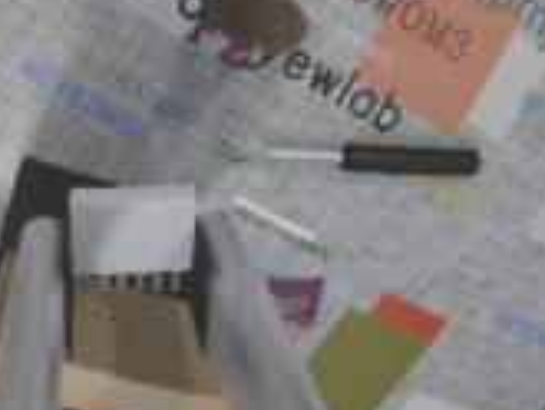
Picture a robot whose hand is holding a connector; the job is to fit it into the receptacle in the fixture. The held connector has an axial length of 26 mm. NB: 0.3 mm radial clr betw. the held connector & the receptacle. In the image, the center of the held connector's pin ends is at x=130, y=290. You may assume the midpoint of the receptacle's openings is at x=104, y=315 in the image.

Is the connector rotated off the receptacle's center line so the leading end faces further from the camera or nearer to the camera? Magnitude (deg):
Further, 24 deg
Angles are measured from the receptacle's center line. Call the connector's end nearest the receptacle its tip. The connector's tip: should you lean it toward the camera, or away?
toward
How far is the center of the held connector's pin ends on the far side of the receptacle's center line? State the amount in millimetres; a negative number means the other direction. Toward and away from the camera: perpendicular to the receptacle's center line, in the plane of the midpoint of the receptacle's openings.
-2.7
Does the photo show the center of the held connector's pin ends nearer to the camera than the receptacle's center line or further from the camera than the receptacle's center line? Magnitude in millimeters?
Nearer, 2.7 mm
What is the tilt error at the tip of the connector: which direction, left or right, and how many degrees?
Right, 14°
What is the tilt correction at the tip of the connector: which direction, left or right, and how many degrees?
Left, 14°
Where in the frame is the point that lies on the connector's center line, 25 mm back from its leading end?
x=132, y=199
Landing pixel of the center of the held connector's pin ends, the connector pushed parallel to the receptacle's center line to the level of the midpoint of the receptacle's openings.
x=114, y=325
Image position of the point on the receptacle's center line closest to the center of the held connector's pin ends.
x=119, y=280
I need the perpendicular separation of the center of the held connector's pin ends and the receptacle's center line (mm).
3.9 mm
